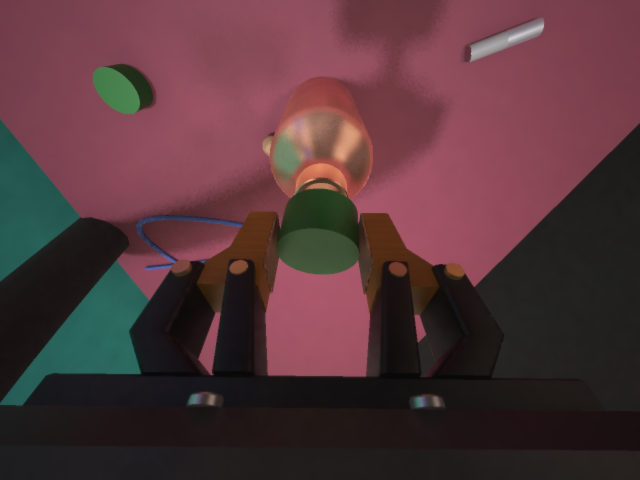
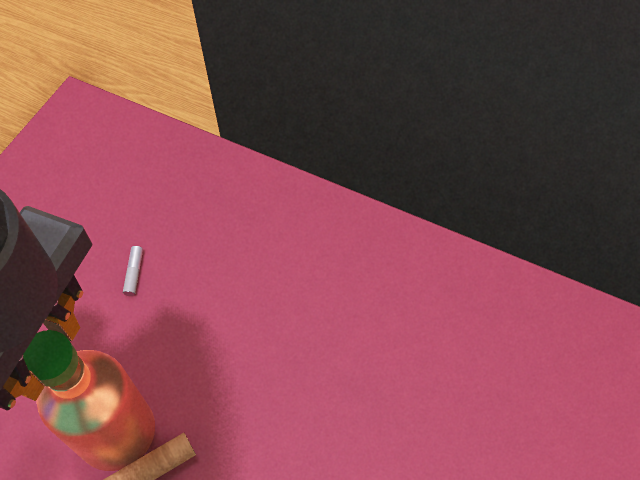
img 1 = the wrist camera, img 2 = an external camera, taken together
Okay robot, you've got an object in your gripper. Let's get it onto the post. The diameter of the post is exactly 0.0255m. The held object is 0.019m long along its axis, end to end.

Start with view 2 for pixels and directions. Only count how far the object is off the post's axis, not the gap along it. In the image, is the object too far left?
Yes

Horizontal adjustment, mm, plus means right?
2.7 mm

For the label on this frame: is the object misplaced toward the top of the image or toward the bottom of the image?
Top

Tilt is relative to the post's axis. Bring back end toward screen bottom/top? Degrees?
Toward screen top, 7°

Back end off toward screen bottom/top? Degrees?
Toward screen bottom, 7°

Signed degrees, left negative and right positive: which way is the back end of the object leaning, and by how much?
+7°

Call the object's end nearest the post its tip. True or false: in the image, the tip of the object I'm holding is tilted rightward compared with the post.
False
